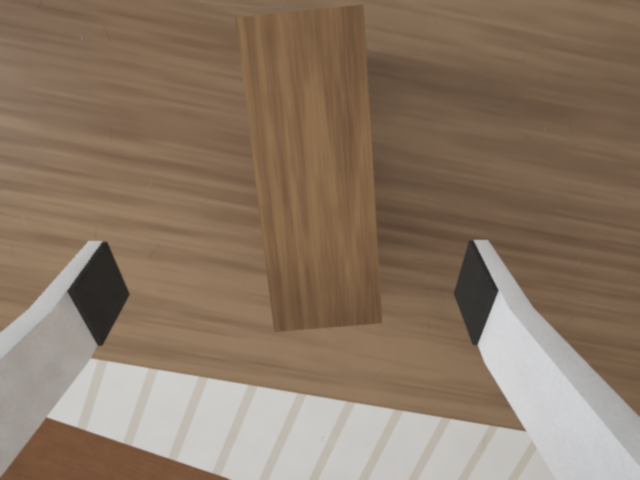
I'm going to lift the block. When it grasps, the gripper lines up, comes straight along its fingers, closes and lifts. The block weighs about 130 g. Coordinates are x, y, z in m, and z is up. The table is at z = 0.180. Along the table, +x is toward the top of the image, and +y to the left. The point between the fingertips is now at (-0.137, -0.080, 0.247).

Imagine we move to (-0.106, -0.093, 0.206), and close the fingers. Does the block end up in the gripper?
Yes.
